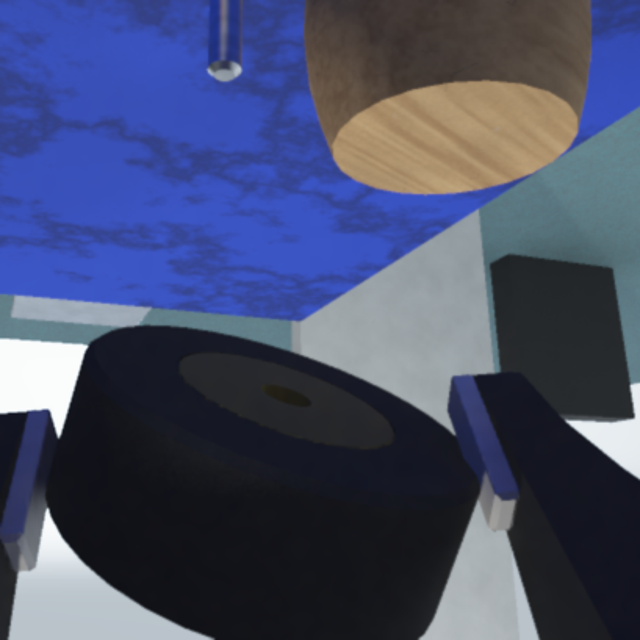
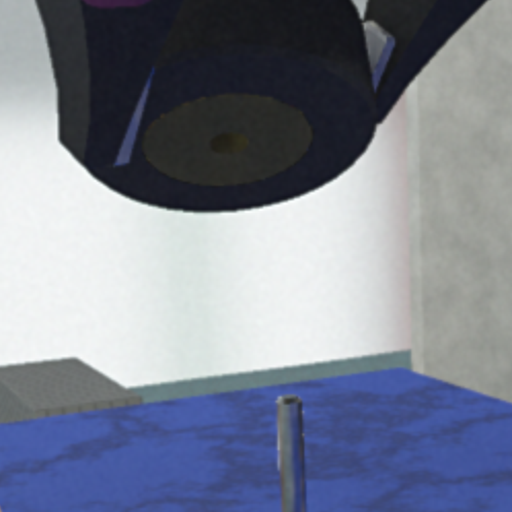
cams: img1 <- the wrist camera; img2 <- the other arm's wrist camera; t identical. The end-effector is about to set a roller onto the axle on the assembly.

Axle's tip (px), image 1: (224, 75)
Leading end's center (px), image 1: (286, 395)
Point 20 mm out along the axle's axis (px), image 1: (221, 246)
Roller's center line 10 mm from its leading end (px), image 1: (255, 488)
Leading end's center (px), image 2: (228, 143)
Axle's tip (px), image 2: (288, 396)
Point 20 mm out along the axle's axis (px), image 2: (282, 252)
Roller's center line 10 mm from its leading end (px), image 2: (221, 78)
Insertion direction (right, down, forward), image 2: [0.03, 0.98, 0.21]
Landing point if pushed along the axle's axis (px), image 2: (243, 403)
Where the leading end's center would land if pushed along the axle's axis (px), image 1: (283, 86)
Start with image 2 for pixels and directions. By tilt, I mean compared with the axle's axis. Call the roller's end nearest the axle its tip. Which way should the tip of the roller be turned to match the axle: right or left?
Left
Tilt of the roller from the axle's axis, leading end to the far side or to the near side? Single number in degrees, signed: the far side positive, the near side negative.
-31
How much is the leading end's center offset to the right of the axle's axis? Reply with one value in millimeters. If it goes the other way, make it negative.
-6.4
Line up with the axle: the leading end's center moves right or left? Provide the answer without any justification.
Right
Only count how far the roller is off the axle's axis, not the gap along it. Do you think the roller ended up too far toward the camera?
Yes
